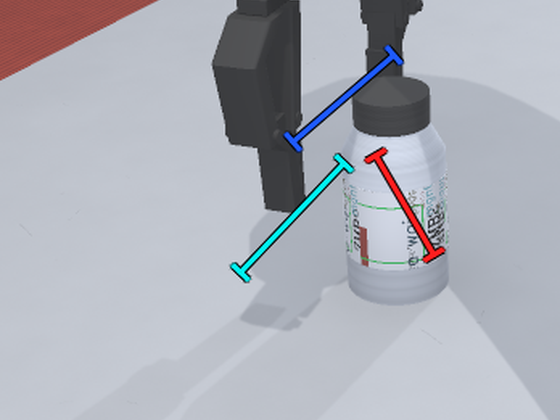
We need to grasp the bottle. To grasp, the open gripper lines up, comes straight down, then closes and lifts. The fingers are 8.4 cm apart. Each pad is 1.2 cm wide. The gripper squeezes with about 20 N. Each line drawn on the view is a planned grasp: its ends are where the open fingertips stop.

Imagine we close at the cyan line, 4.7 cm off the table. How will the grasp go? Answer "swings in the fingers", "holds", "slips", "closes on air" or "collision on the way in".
collision on the way in
